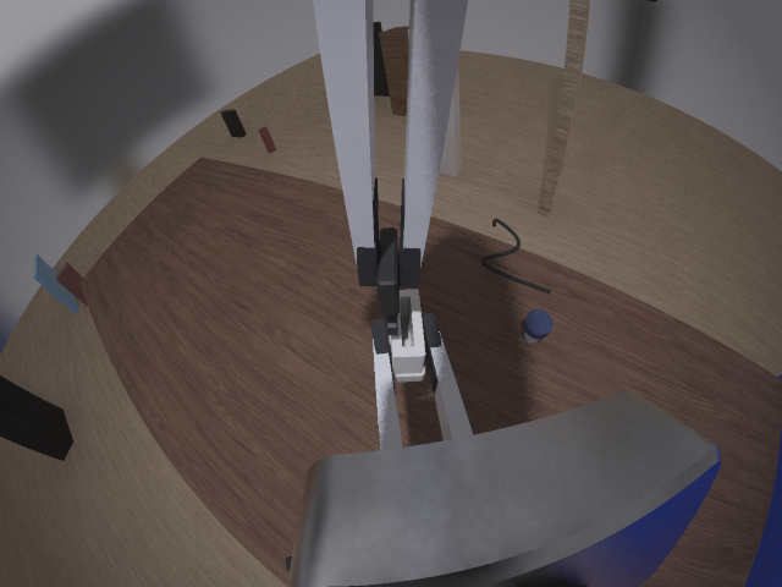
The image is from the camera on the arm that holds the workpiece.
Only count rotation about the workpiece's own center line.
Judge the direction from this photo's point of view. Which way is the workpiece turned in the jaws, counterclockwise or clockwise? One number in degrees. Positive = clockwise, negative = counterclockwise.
0
